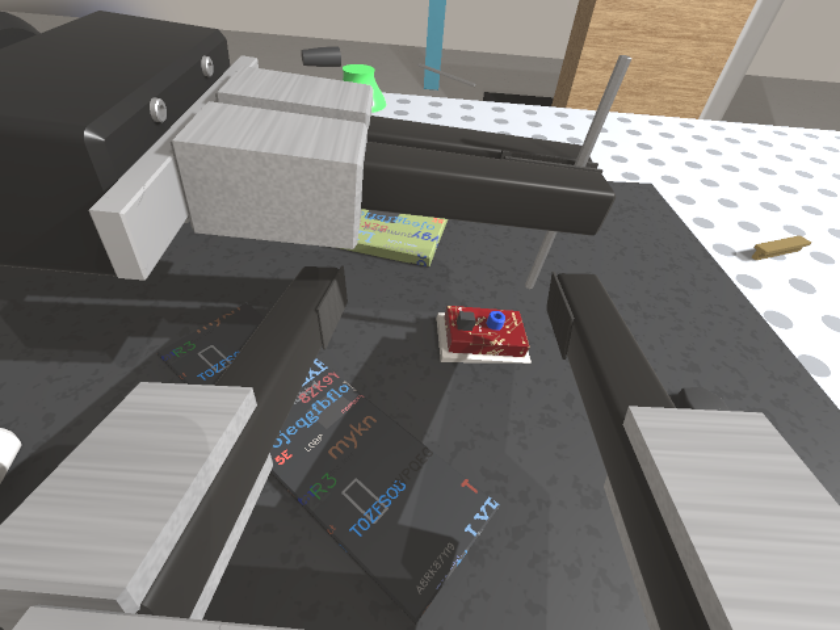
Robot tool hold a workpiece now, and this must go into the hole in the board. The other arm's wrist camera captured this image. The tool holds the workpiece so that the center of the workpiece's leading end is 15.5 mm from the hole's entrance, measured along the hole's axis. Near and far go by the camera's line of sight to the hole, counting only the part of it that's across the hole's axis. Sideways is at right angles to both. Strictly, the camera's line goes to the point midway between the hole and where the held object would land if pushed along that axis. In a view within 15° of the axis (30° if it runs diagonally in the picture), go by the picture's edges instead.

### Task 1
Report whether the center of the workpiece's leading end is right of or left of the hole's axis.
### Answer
Right

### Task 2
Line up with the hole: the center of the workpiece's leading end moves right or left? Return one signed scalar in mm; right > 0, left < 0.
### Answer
-7

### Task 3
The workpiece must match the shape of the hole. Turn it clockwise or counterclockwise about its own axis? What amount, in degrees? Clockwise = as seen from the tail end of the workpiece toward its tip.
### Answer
Hard to tell from this view: somewhere between 29° clockwise and 29° counterclockwise. A closer look or another angle would help.

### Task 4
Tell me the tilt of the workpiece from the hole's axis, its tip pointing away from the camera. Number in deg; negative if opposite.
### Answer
0

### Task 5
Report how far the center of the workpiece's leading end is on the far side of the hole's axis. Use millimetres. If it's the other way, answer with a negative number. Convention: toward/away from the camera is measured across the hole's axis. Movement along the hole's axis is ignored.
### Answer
4

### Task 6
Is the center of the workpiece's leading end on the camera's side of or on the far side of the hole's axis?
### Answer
Far side
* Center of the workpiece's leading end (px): (528, 286)
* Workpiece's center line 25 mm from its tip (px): (553, 229)
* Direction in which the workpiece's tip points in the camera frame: [-0.15, 0.71, 0.69]
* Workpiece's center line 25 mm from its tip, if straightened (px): (552, 229)
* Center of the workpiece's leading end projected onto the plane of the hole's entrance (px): (516, 316)
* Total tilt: 0°
